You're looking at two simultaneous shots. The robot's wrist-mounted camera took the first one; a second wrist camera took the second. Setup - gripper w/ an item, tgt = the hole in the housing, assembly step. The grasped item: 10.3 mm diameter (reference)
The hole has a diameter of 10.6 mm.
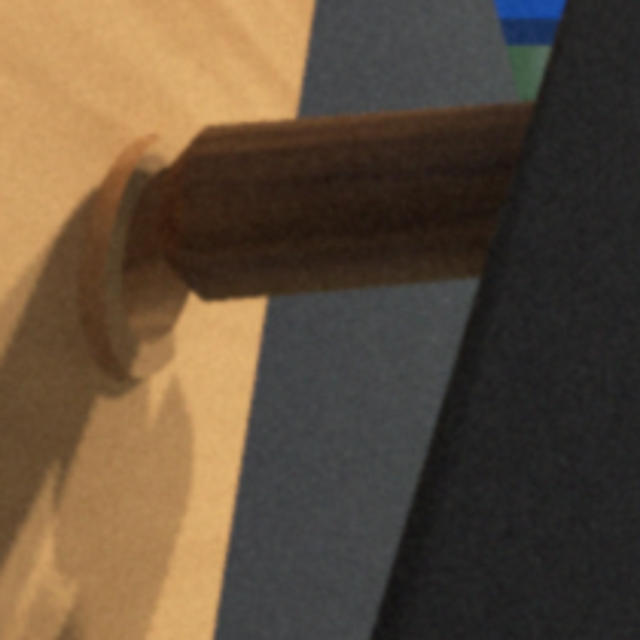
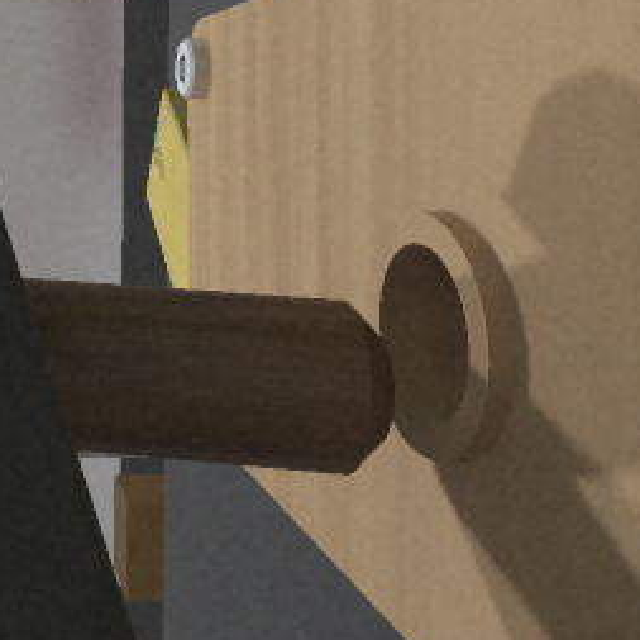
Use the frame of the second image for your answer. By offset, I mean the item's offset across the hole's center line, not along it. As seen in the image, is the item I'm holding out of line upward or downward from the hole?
downward
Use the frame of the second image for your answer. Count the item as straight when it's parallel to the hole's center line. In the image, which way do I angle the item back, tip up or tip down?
Tip up
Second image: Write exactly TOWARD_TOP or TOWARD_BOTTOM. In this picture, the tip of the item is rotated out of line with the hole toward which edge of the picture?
TOWARD_BOTTOM
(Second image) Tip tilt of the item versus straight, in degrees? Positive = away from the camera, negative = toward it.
-5°
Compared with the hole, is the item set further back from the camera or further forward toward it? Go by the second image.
Further back
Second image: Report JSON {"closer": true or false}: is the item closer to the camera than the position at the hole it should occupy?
{"closer": false}
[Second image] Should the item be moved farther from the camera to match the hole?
No
